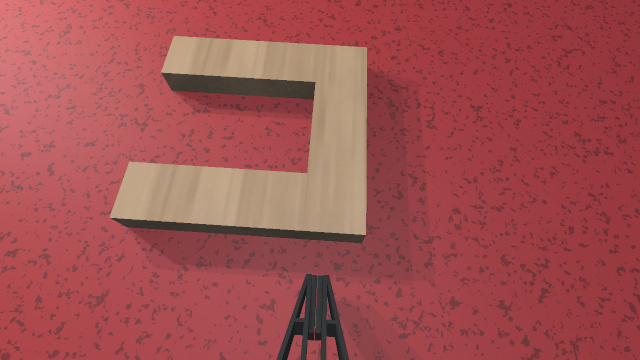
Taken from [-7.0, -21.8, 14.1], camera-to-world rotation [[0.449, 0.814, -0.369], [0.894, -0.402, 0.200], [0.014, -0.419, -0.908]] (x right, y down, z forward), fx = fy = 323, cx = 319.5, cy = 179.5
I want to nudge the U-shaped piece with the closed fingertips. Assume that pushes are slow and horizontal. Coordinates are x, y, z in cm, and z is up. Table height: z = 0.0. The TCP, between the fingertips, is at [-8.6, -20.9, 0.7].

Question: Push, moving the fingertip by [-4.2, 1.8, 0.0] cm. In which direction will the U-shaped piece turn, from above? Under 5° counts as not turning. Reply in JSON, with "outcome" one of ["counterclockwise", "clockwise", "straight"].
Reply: {"outcome": "counterclockwise"}
